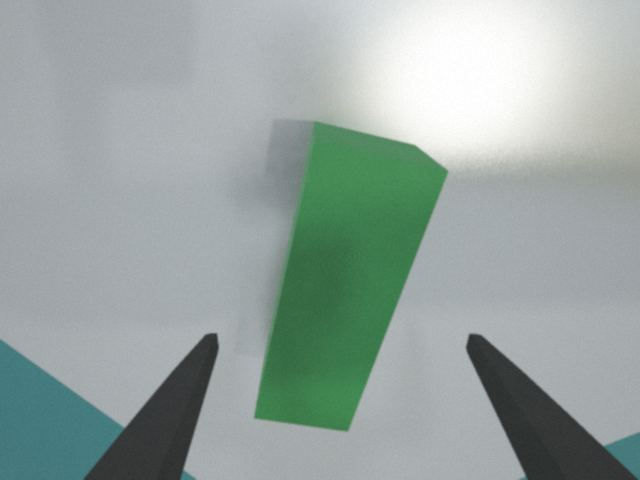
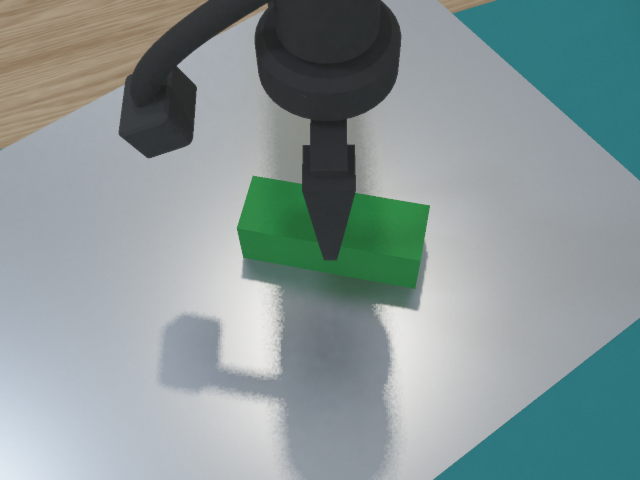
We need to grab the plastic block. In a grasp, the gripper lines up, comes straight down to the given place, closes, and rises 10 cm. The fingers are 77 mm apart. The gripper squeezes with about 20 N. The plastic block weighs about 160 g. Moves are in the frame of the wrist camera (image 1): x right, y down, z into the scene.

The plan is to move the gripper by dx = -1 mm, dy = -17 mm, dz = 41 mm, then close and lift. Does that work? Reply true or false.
true

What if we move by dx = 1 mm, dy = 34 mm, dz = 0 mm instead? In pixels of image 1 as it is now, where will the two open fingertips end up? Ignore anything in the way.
(222, 451) and (472, 450)

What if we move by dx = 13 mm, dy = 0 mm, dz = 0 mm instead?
(262, 340) and (510, 340)

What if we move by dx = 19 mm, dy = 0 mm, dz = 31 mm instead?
(288, 318) and (483, 319)

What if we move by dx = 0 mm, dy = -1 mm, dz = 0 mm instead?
(218, 336) and (467, 336)

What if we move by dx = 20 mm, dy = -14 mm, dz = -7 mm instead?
(282, 298) and (545, 299)
